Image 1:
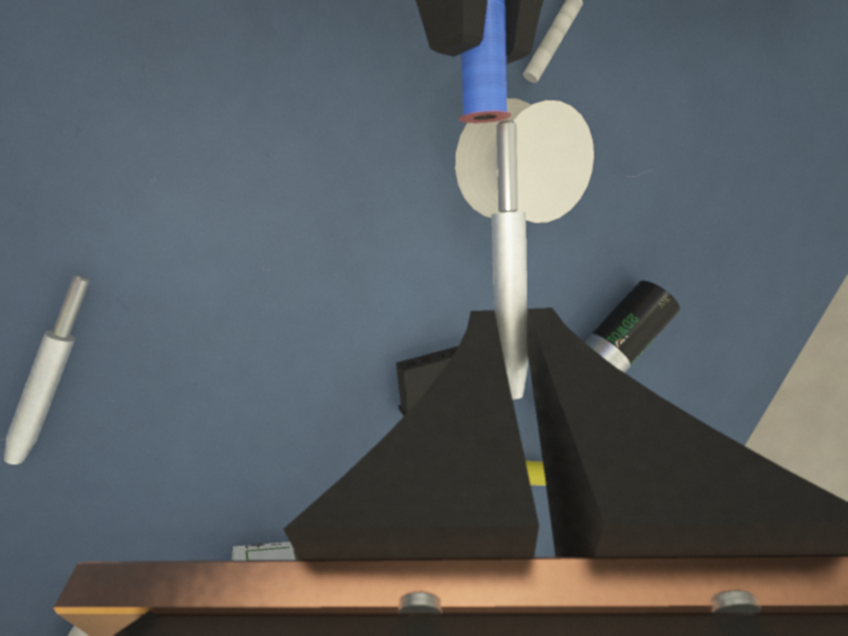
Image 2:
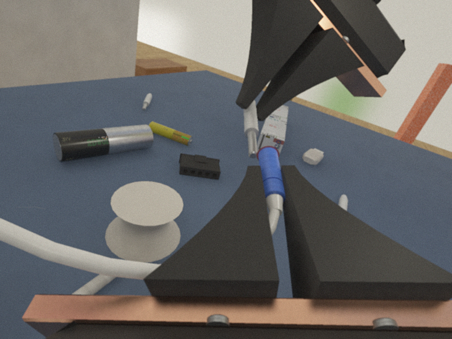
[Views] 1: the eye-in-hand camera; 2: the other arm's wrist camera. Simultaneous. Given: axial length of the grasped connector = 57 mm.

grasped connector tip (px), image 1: (506, 121)
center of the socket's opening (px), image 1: (485, 117)
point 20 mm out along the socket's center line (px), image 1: (488, 223)
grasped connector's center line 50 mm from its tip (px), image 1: (511, 363)
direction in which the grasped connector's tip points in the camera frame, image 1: [-0.05, -0.98, -0.17]
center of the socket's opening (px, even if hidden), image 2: (267, 155)
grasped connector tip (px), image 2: (253, 155)
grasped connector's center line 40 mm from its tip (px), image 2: (250, 112)
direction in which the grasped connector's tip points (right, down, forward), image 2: [-0.04, 0.65, -0.76]
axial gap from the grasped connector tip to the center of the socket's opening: 0.0 cm
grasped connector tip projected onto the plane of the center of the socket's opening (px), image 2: (253, 155)
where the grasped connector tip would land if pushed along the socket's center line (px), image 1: (506, 120)
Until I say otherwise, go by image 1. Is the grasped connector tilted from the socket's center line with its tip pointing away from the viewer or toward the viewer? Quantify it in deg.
0°
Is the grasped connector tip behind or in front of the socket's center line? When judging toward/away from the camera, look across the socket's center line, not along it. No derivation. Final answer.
behind
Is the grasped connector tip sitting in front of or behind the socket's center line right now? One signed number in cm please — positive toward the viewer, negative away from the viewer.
-0.5
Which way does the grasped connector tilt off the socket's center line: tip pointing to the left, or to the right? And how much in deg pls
0°
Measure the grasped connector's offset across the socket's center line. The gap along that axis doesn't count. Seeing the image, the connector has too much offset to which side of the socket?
The right
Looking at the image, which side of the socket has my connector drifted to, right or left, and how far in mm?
Right, 4 mm
